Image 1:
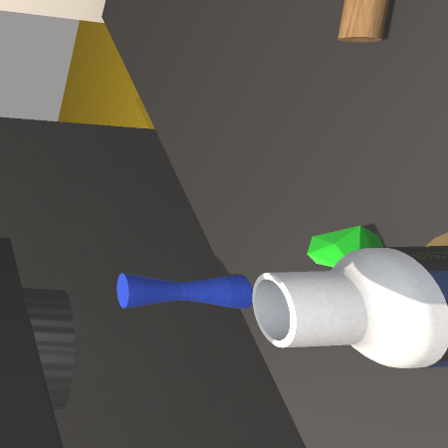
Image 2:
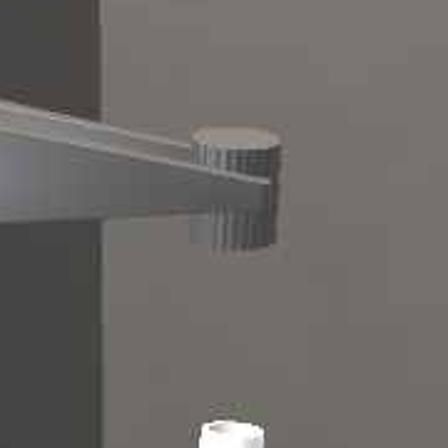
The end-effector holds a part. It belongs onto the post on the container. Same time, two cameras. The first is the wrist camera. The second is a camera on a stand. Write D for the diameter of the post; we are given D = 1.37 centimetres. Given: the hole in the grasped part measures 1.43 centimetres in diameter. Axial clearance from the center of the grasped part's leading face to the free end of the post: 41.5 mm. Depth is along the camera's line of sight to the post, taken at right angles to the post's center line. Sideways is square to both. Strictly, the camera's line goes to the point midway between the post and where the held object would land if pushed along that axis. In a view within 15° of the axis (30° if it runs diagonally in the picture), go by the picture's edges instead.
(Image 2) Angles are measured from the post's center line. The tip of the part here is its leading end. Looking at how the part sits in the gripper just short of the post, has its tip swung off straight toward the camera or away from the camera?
Its tip has swung 7.0° away from the camera.
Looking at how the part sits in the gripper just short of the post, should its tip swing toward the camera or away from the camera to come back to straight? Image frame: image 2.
Its tip should swing 7.0° toward the camera.
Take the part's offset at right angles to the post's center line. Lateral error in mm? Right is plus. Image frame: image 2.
-3.2 mm
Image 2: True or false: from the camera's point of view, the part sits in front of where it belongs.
False
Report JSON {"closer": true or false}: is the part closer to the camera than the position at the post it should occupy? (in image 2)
{"closer": false}
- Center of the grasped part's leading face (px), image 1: (61, 346)
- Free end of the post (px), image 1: (271, 309)
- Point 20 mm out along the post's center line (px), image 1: (172, 312)
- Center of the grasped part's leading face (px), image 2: (231, 237)
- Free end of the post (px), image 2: (233, 429)
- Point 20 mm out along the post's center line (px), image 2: (239, 339)
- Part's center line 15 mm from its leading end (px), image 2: (234, 170)
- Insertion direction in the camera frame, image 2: [-0.07, 0.98, 0.16]
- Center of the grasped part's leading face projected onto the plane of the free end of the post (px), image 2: (218, 423)
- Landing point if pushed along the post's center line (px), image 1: (277, 338)
